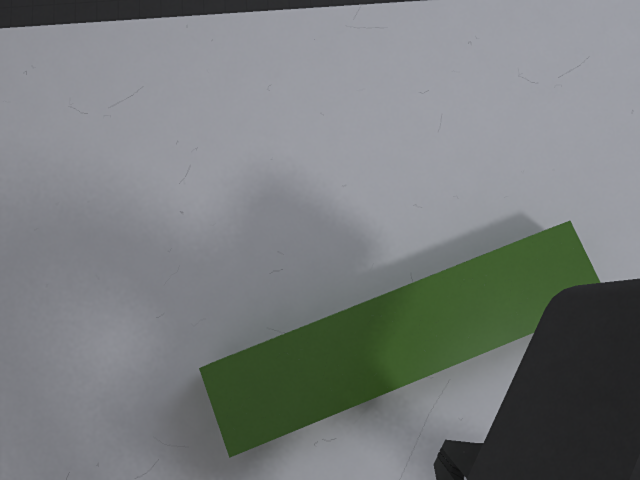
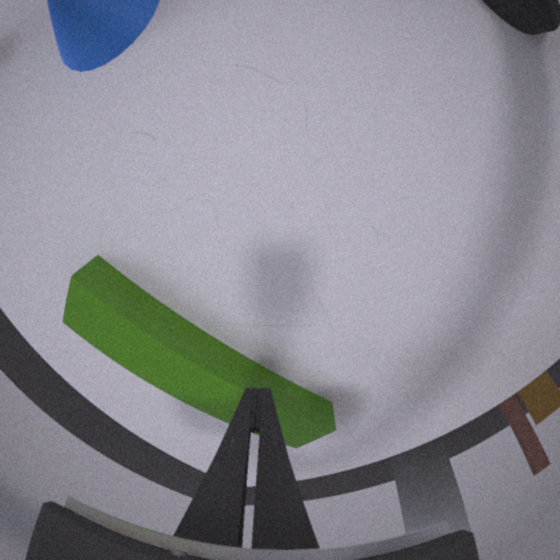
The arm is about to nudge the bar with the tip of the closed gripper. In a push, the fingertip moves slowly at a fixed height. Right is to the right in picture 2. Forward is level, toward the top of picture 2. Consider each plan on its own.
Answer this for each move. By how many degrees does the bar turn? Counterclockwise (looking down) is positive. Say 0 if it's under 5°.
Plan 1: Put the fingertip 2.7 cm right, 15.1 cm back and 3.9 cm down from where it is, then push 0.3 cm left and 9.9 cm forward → 20
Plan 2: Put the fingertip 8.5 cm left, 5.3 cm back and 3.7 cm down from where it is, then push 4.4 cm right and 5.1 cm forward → -29
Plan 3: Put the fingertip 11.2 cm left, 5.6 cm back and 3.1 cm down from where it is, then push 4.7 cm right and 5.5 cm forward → -20
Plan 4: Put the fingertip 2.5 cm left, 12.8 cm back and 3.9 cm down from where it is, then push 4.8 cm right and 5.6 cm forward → 19
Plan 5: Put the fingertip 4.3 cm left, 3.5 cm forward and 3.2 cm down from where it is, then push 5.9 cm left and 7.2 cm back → 35
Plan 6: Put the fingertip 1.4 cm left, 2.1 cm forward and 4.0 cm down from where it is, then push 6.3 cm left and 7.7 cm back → 38
